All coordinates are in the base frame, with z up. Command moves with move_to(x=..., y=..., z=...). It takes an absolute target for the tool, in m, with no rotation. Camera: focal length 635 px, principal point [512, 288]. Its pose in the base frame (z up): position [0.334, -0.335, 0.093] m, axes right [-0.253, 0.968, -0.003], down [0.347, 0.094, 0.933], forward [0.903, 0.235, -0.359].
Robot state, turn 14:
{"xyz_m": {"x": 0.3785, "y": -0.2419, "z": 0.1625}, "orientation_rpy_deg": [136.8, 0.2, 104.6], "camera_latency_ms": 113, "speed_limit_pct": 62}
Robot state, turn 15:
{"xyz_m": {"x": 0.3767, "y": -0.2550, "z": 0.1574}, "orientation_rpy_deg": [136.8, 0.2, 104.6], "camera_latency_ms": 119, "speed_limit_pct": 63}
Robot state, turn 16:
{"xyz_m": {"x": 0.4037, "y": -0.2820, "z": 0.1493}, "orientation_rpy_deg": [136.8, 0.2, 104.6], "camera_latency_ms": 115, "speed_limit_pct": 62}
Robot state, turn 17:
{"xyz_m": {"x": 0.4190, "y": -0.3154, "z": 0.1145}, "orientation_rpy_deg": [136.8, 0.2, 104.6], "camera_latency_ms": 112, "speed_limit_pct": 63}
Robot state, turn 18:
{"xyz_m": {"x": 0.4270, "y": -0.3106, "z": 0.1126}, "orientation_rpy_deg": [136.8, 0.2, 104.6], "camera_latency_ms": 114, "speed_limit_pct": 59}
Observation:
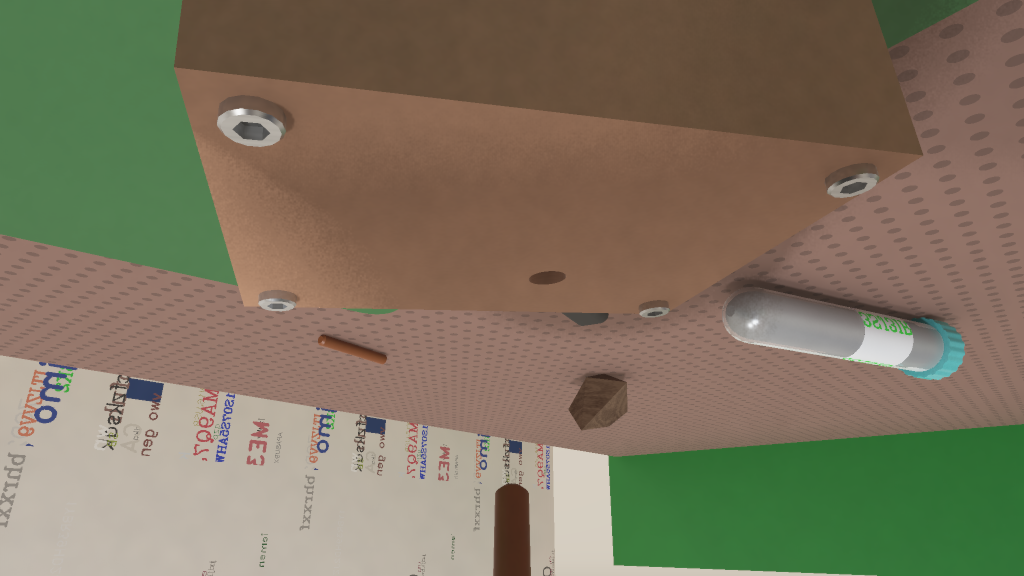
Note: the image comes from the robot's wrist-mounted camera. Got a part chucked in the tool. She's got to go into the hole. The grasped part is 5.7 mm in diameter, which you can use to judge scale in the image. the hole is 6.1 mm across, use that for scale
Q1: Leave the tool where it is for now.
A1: move_to(x=0.4270, y=-0.3106, z=0.1126)
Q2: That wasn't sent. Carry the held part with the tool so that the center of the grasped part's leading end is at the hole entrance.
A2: move_to(x=0.4100, y=-0.3092, z=0.0807)
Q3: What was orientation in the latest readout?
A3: [136.8, 0.2, 104.6]
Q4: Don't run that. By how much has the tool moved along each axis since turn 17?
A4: {"x": 0.0080, "y": 0.0048, "z": -0.0019}
